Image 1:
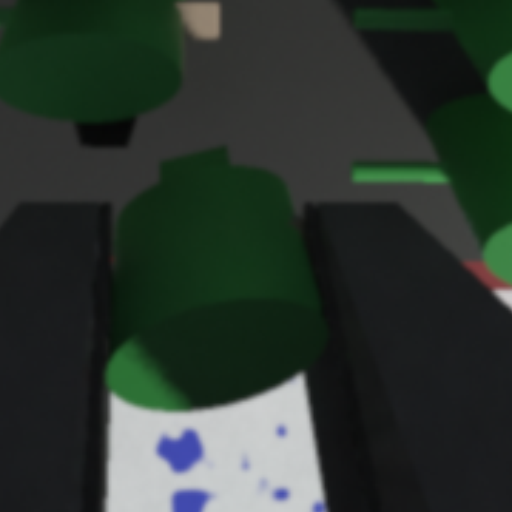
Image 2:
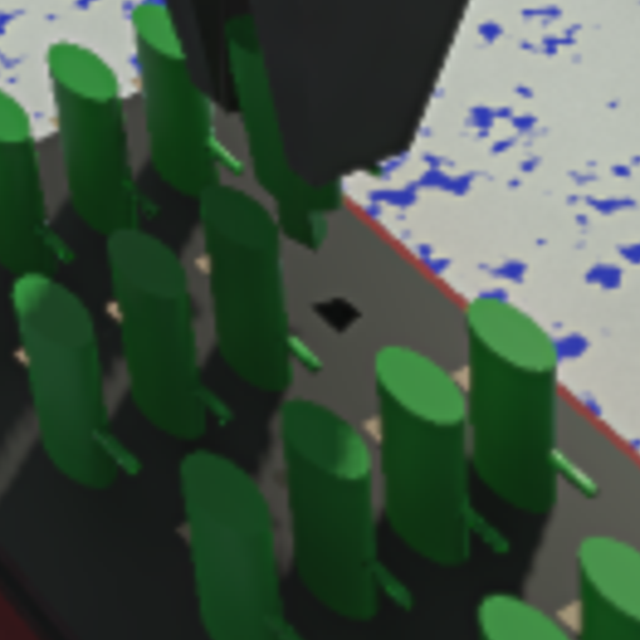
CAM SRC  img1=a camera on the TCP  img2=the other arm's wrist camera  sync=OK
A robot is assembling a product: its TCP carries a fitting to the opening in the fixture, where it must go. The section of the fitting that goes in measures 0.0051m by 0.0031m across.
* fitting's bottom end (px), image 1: [197, 172]
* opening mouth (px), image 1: [104, 124]
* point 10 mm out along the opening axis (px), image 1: [95, 180]
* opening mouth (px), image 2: [338, 312]
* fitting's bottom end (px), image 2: [308, 236]
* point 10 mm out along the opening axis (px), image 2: [333, 244]
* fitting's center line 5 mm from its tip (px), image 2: [302, 202]
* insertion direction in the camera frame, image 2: [0.05, 0.71, 0.70]
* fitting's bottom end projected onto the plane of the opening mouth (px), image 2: [311, 272]
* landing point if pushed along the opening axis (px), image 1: [197, 142]
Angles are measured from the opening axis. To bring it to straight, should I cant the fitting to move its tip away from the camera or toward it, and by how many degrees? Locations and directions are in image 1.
Tip toward the camera, 4°
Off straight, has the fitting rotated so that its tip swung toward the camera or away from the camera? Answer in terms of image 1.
Away from the camera
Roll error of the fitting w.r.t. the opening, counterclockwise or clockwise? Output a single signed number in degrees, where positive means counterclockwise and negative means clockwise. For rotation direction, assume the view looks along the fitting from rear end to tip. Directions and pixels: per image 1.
14
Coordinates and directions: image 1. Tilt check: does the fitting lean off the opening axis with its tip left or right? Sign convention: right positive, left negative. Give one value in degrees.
-1
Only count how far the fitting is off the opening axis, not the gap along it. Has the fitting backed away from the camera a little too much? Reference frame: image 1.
Yes
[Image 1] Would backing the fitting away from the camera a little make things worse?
Yes
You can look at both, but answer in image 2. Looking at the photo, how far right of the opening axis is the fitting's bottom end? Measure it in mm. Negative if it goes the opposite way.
-3
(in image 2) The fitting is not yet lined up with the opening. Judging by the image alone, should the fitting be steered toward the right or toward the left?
Toward the right
